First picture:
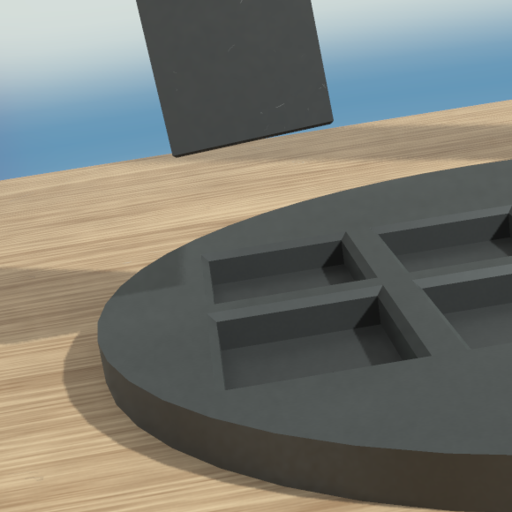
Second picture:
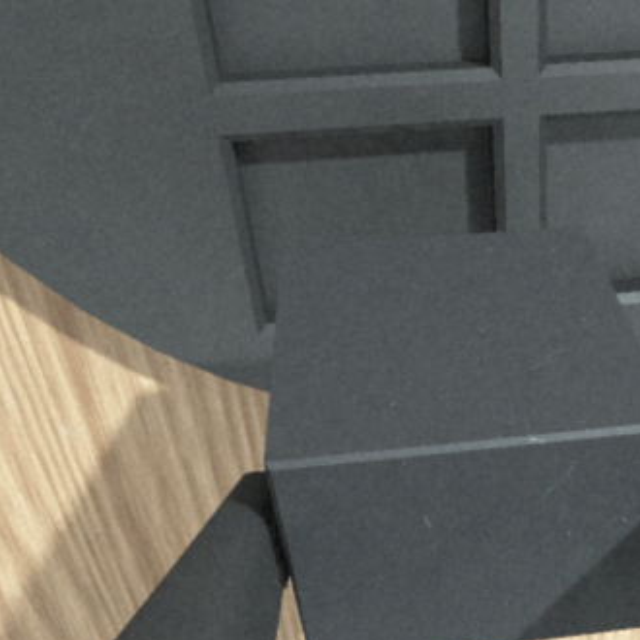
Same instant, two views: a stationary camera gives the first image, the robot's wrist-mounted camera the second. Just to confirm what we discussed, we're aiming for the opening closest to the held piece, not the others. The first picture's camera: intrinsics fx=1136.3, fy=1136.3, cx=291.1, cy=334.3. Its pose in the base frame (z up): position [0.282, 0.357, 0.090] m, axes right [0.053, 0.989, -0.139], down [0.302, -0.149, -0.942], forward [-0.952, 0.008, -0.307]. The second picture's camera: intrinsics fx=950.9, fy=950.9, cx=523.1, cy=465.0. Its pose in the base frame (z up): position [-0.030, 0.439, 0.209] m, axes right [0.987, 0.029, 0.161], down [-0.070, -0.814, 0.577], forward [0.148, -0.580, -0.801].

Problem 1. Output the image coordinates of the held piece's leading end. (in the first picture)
(247, 128)
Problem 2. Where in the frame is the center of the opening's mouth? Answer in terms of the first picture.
(282, 265)
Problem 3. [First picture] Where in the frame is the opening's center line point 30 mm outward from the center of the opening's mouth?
(266, 159)
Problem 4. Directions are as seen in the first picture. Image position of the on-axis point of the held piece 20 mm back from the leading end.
(230, 51)
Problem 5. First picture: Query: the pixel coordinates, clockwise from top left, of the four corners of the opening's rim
(207, 255), (340, 233), (368, 276), (213, 302)
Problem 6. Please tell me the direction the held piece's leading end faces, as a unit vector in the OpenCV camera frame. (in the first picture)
[0.20, 0.93, 0.30]
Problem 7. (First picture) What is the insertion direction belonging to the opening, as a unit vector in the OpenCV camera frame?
[0.14, 0.94, 0.31]
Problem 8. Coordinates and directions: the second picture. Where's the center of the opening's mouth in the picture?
(375, 232)
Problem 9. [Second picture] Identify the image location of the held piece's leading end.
(442, 333)
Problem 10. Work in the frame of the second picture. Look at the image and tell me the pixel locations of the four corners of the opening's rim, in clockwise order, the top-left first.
(230, 145), (494, 128), (500, 307), (265, 328)
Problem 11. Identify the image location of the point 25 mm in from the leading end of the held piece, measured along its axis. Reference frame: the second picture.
(455, 412)
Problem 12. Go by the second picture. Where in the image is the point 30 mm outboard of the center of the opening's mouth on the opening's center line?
(380, 292)
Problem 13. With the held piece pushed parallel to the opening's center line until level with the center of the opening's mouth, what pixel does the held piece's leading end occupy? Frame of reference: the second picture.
(425, 247)
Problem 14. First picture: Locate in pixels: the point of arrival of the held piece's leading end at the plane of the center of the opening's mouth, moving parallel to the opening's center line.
(269, 276)
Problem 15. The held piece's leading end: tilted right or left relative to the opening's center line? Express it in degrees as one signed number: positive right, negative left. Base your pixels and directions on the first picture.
+3.5
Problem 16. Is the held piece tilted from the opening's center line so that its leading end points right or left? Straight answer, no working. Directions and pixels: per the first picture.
Right
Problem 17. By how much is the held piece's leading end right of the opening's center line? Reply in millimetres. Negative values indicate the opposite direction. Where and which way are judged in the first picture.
-3.9
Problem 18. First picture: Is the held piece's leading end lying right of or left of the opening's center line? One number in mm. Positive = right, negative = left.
-3.9
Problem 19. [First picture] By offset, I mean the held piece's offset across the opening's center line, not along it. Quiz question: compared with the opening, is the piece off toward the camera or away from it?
Toward it
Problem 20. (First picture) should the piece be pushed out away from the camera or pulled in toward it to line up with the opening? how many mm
pushed out away from the camera, 10.7 mm
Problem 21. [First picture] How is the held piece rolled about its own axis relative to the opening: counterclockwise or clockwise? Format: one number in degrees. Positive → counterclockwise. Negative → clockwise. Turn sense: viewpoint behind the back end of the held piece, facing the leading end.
0.0
